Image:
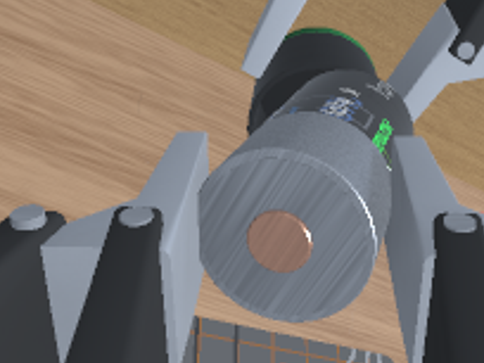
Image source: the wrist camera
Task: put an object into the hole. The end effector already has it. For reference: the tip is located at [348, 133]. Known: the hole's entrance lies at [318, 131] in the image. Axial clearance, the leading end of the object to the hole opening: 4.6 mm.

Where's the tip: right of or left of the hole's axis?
right
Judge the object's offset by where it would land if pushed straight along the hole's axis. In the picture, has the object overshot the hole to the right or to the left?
It has overshot to the right.
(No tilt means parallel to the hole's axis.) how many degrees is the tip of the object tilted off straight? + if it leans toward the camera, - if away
-8°
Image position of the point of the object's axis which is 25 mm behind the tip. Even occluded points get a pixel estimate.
[326, 167]
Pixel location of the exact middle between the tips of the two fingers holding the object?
[299, 189]
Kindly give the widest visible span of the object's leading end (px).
130 px
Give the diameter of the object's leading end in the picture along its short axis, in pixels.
121 px
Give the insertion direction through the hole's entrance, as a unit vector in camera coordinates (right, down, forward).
[-0.01, -0.43, 0.90]
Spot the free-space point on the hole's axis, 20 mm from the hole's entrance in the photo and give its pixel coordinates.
[319, 166]
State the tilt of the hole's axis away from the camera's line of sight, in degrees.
24 degrees
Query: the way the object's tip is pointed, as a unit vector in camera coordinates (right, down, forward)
[0.24, -0.32, 0.92]
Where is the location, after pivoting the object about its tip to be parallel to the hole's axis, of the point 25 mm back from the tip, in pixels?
[354, 179]
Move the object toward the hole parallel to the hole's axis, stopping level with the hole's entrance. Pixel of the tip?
[347, 125]
